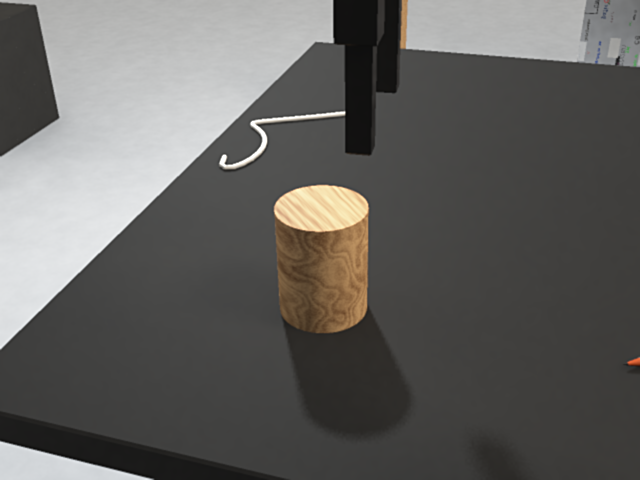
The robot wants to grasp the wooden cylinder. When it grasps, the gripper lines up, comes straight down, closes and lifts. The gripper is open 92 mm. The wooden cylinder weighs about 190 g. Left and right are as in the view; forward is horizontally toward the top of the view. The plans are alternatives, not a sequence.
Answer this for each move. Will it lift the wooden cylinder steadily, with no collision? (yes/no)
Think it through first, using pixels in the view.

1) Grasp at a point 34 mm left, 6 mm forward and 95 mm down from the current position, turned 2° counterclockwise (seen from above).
Open fingertips: (313, 269) and (337, 205)
Their height above the table: 64 mm
Way in: clear.
The fingers overlap it by 25 mm from their tips.
Width at the pads: 67 mm
Once gripped, the pads press on it head-on.
Weight: about 190 g
Center of mass: (322, 258), 3 mm horizontally from the middle of where it's gripped
The pads can hold that.
Answer: yes

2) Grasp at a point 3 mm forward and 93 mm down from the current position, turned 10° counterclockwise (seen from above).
Open fingertips: (372, 269) and (372, 204)
Their height above the table: 66 mm
Way in: clear.
The fingers overlap it by 22 mm from their tips.
They only catch its edge, so the first finger pushes it aside.
Answer: no

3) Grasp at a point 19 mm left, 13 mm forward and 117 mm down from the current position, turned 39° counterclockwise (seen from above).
Open fingertips: (319, 228) and (374, 286)
Their height above the table: 41 mm
Way in: clear.
The fingers overlap it by 47 mm from their tips.
Width at the pads: 63 mm
Once gripped, the pads press on it about 15° from head-on.
Weight: about 190 g
Center of mass: (322, 258), 20 mm horizontally from the middle of where it's gripped
The pads can hold that.
Answer: yes

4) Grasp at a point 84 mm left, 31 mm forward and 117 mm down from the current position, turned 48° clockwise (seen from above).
Open fingertips: (207, 260) and (313, 228)
Their height above the table: 42 mm
Way in: clear.
Between the pads: nothing. They close 3 mm to the side of it.
Answer: no

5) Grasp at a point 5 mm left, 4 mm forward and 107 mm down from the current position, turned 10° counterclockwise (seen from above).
Open fingertips: (365, 285) and (366, 219)
Their height above the table: 51 mm
Way in: clear.
The fingers overlap it by 37 mm from their tips.
They meet a corner or a slope.
That's too steep for friction to hold.
Answer: no
